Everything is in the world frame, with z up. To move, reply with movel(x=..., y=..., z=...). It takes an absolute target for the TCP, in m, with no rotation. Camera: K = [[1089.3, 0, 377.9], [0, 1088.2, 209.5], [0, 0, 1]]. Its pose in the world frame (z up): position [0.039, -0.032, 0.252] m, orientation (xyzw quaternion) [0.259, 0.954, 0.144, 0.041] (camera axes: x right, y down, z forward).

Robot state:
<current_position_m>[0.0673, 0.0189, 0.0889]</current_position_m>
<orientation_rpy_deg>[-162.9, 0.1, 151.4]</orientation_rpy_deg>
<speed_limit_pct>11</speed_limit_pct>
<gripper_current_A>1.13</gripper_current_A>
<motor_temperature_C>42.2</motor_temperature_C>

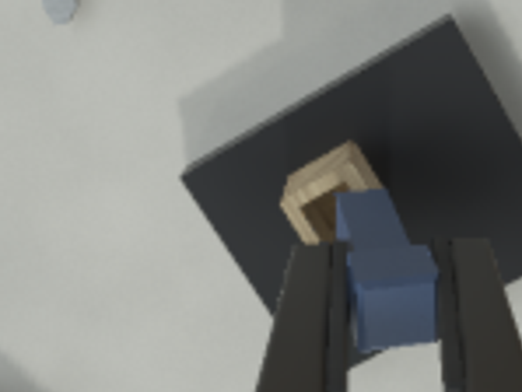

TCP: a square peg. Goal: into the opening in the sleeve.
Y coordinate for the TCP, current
0.0189

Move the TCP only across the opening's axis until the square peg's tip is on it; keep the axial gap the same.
movel(x=0.0721, y=0.0181, z=0.0889)

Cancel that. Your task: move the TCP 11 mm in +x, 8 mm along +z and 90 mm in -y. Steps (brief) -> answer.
Now at [0.0673, 0.0189, 0.0889]
Move by [0.0110, -0.0900, 0.0080]
x: 0.0673 + 0.0110 = 0.0783
y: 0.0189 - 0.0900 = -0.0711
z: 0.0889 + 0.0080 = 0.0969
So: movel(x=0.0783, y=-0.0711, z=0.0969)
